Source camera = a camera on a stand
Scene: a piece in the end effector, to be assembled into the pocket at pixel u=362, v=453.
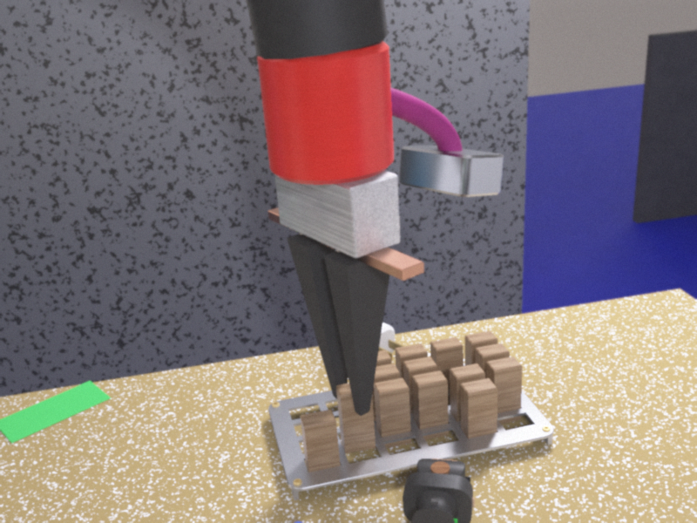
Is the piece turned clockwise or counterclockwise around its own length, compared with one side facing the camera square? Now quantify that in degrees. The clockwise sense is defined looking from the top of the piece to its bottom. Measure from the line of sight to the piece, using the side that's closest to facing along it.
Counterclockwise, 10.3 deg

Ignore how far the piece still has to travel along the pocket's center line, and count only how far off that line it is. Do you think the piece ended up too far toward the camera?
No

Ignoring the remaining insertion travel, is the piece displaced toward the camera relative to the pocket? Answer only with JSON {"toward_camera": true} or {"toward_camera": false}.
{"toward_camera": false}

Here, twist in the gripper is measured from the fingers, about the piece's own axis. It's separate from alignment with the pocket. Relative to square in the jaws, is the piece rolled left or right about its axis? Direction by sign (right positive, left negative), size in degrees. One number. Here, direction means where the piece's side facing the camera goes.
-24.2

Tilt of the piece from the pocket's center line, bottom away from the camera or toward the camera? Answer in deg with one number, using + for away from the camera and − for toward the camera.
0.0

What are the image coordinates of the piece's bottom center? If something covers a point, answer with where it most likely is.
(358, 445)

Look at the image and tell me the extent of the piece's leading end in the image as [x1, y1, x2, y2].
[342, 437, 374, 453]

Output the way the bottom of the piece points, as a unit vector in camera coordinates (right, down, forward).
[0.07, 0.91, 0.40]

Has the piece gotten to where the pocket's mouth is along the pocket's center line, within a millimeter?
Yes

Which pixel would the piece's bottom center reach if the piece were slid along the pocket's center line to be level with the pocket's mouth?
(358, 445)

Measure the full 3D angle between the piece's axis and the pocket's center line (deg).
0.0 deg
